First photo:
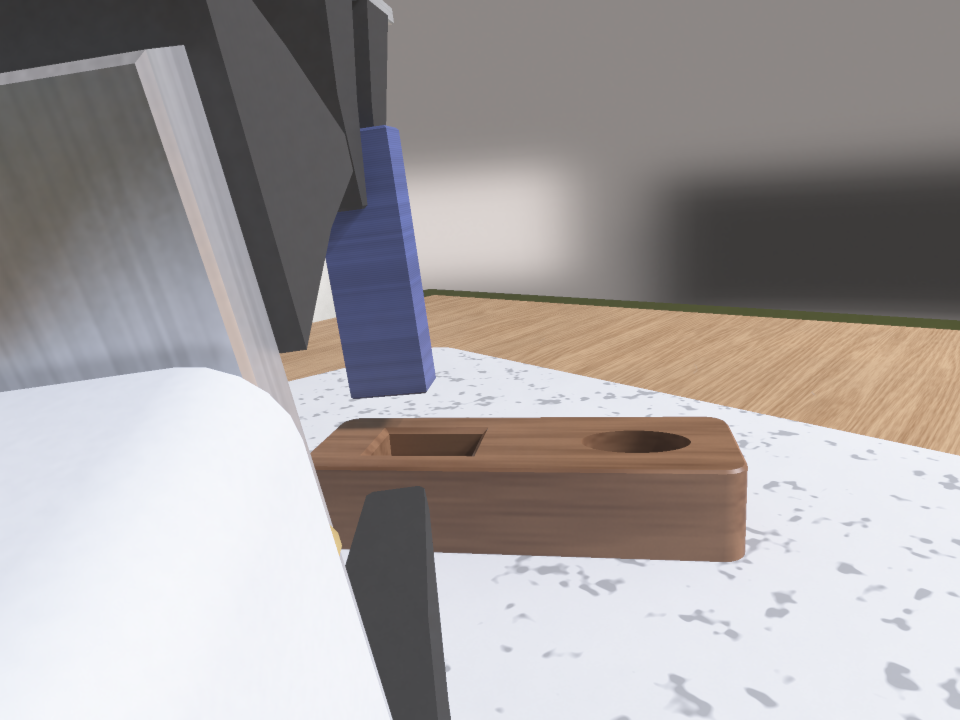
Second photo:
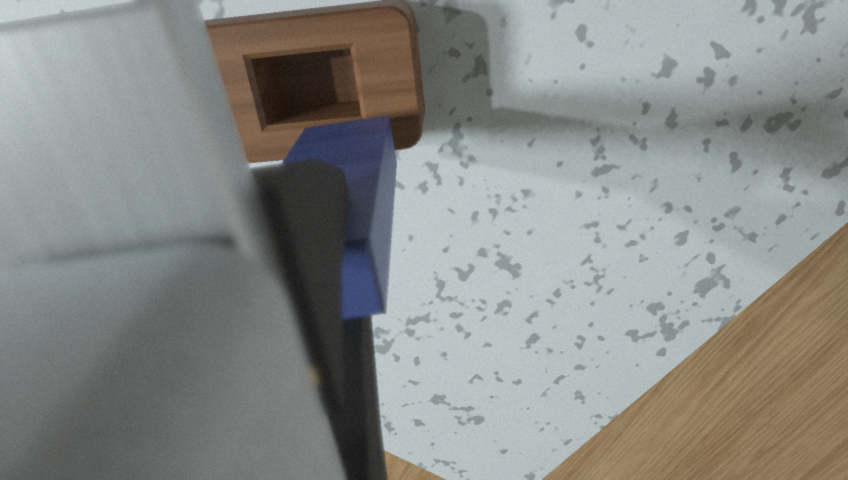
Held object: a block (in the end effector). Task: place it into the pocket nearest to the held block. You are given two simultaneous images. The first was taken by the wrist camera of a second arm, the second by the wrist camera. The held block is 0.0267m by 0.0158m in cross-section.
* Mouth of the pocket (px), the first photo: (426, 440)
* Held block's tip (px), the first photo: (394, 389)
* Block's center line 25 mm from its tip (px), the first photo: (383, 320)
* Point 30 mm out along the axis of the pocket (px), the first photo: (418, 351)
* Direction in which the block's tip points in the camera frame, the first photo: [0.13, 0.96, 0.25]
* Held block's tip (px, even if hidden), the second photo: (352, 145)
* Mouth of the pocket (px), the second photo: (306, 89)
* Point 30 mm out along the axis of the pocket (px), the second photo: (281, 113)
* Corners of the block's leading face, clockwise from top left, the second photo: (308, 129), (386, 117), (394, 160), (318, 171)
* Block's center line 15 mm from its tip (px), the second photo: (347, 159)
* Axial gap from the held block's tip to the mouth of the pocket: 13 mm
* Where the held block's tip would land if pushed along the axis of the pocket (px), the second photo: (357, 133)
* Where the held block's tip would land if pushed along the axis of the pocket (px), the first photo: (398, 424)
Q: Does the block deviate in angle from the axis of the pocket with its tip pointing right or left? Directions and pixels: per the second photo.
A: Left
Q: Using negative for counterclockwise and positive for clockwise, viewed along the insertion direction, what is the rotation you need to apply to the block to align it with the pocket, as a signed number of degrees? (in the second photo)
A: +2.3°
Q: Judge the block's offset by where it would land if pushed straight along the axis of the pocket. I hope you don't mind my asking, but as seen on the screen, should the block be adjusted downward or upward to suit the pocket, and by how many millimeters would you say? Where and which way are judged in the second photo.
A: Upward, 15 mm
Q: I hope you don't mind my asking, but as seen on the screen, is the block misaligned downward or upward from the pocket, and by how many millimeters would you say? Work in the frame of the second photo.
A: Downward, 15 mm
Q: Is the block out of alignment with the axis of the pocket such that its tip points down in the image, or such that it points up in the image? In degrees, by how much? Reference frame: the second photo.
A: 1.5° down
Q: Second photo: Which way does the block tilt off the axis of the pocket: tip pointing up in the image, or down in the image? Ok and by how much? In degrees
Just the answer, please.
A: 1.5° down
